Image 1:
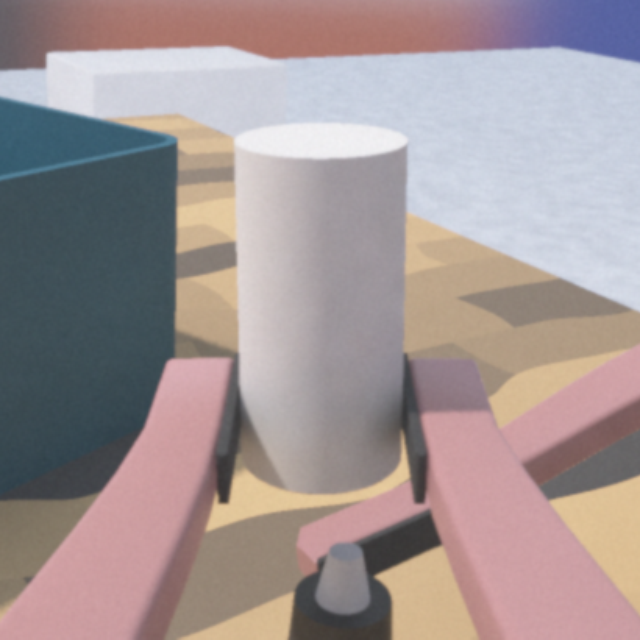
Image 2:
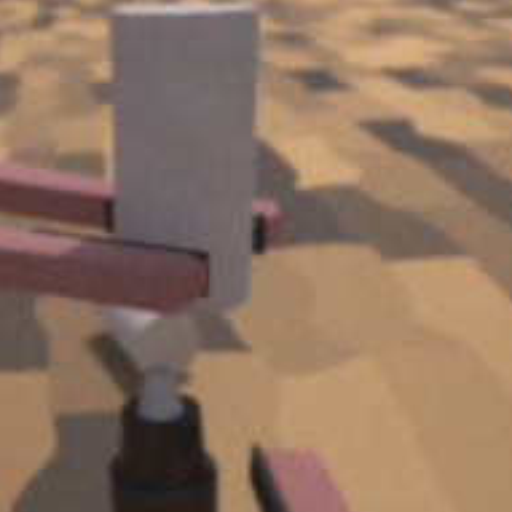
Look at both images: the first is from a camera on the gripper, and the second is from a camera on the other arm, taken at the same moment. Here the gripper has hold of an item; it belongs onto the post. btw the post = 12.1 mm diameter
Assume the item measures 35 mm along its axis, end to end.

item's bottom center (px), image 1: [321, 455]
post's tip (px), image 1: [345, 551]
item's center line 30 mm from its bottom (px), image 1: [321, 188]
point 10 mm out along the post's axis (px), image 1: [350, 469]
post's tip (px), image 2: [159, 370]
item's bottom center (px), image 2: [182, 292]
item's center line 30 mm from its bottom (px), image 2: [184, 53]
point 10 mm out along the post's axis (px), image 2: [156, 301]
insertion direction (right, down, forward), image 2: [0.06, 0.91, 0.41]
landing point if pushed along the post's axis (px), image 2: [184, 364]
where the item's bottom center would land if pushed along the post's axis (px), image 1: [317, 538]
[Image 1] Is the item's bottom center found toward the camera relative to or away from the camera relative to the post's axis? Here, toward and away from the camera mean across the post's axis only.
away
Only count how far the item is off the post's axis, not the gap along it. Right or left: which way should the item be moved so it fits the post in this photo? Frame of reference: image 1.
right
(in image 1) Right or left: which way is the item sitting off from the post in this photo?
left
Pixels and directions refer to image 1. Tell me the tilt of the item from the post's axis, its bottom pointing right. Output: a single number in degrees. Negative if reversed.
2.9
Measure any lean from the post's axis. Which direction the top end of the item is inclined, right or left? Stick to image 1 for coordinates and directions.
It is inclined to the left.
